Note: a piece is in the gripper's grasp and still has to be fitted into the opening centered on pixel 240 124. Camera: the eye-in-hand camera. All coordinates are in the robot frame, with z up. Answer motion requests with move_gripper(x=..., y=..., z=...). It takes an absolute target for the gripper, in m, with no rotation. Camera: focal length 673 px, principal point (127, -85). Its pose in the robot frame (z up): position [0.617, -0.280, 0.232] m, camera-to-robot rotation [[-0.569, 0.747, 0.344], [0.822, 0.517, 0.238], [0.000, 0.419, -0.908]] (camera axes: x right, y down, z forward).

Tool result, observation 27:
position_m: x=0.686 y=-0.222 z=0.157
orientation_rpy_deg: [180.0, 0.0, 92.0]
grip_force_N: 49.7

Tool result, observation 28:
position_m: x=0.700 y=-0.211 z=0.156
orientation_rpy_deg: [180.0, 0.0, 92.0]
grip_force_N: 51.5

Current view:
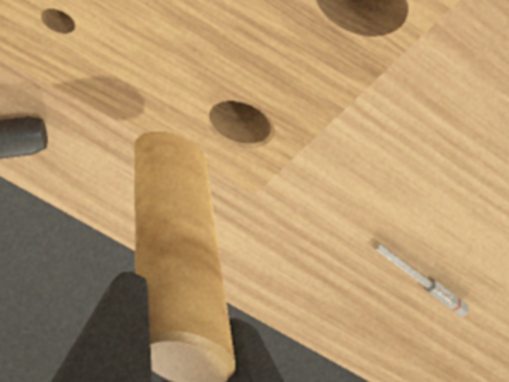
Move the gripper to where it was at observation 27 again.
move_gripper(x=0.686, y=-0.222, z=0.157)
